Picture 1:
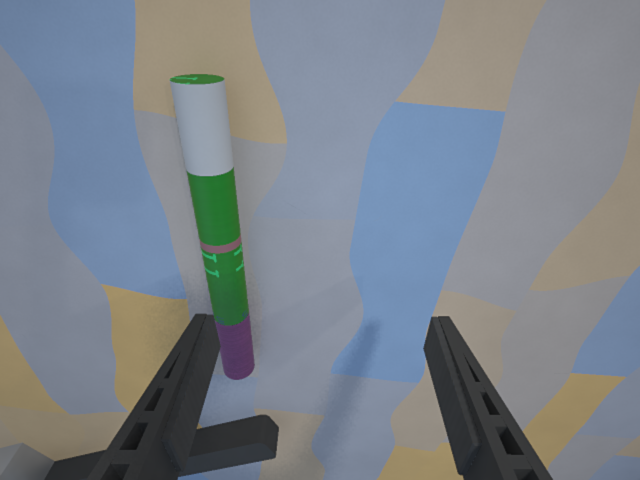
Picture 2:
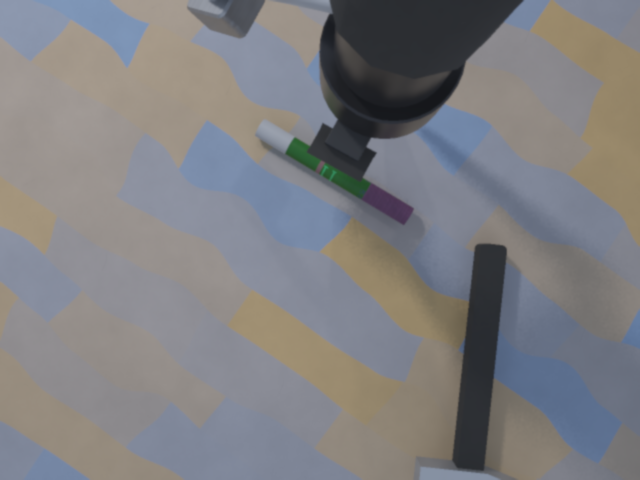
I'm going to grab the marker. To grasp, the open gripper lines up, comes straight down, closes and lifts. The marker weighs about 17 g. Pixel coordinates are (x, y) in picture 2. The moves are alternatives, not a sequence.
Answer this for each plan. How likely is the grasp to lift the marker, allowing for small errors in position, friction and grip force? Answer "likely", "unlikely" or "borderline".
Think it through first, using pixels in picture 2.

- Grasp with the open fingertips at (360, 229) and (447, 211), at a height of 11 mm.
Way in: clear.
The fingers overlap it by 6 mm from their tips.
They meet a corner or a slope.
That's too steep for friction to hold.
Answer: unlikely

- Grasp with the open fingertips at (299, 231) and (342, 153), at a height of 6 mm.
Way in: clear.
The fingers overlap it by 10 mm from their tips.
Width at the pads: 15 mm
Once gripped, the pads press on it head-on.
Weight: about 17 g
Center of mass: (334, 172), 2 mm horizontally from the middle of where it's gripped
The pads can hold that.
Answer: likely

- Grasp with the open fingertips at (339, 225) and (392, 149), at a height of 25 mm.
Way in: clear.
Between the pads: nothing. They close 9 mm short of it.
Answer: unlikely

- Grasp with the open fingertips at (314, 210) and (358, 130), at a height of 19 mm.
Way in: clear.
Between the pads: nothing. They close 3 mm short of it.
Answer: unlikely

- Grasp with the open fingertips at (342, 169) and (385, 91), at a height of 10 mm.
Way in: a finger hits the marker at (348, 179).
Answer: unlikely
